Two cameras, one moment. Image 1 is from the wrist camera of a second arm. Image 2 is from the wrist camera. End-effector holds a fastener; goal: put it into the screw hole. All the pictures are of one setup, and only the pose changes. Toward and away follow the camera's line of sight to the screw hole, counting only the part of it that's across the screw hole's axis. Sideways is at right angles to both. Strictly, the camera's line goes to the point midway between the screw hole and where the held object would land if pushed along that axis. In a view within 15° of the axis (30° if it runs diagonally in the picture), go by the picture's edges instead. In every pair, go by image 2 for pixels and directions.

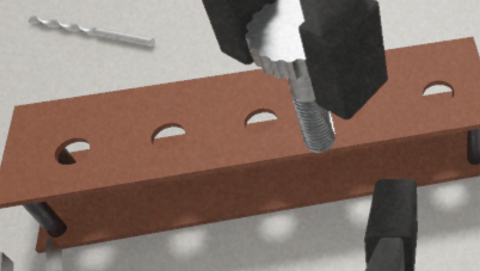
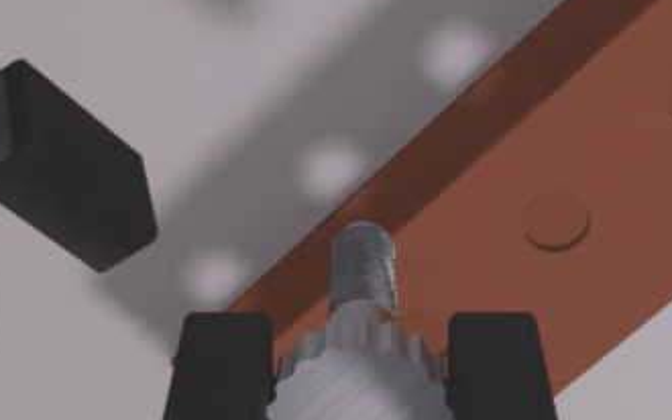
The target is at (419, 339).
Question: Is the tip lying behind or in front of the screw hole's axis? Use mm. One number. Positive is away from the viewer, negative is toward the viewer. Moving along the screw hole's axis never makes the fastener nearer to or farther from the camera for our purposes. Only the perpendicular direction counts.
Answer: -20
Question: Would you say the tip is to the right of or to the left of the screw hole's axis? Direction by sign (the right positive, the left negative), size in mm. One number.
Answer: -7
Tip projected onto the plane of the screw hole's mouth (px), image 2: (363, 209)

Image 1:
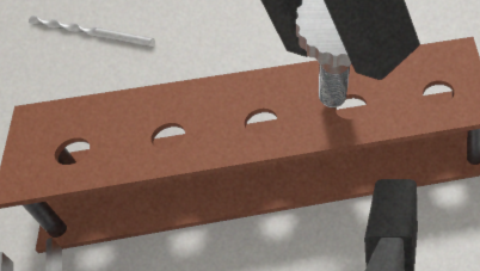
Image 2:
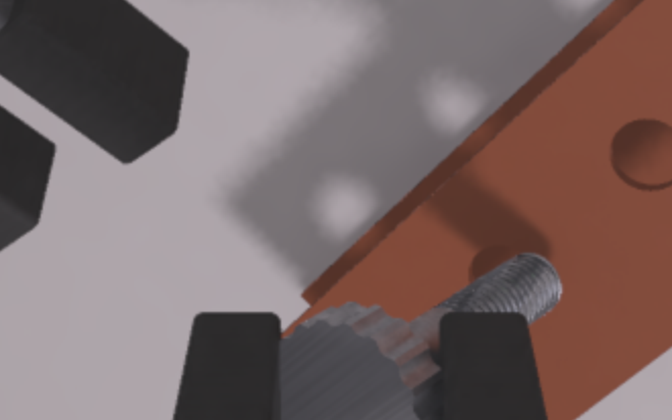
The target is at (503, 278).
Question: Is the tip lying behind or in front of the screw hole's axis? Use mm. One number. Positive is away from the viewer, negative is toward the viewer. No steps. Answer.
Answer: -4
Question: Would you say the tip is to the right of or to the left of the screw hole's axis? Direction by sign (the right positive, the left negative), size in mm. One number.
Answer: 4
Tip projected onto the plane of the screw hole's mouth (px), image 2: (540, 270)

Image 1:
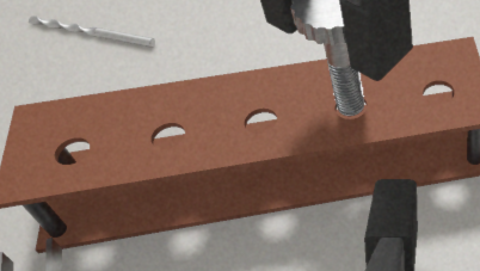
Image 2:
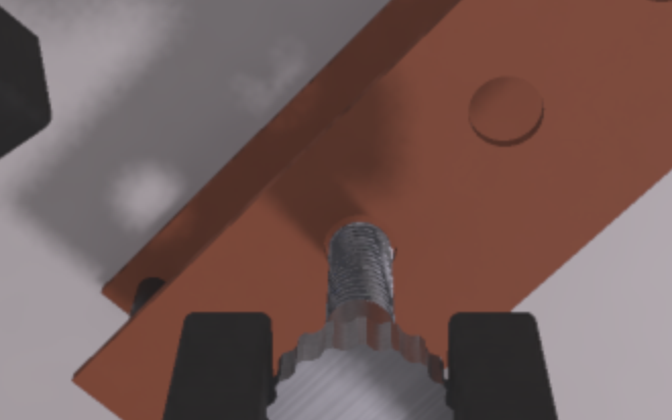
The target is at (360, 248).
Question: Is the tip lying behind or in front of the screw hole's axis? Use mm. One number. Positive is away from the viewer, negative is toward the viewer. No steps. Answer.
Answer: 0
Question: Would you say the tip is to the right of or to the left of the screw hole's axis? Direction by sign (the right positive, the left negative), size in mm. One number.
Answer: 0
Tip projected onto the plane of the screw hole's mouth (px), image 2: (360, 248)
